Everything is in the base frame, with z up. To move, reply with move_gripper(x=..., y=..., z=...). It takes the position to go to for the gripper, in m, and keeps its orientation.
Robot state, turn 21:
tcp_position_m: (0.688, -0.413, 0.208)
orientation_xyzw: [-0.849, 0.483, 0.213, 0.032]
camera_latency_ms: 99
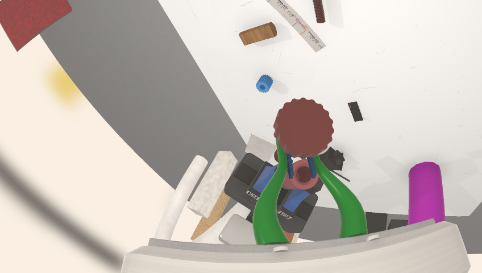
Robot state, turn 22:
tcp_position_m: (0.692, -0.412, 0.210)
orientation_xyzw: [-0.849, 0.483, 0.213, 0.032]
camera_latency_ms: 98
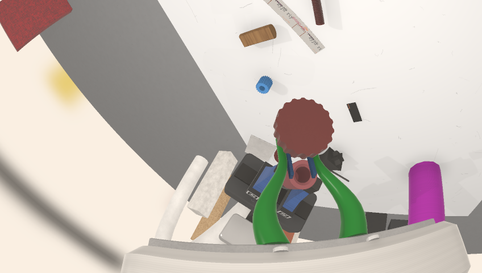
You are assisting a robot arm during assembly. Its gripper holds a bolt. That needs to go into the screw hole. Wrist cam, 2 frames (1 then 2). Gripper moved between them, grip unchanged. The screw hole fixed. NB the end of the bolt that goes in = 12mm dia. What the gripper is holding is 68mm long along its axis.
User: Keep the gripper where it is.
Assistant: move_gripper(x=0.692, y=-0.412, z=0.210)
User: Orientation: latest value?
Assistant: [-0.849, 0.483, 0.213, 0.032]
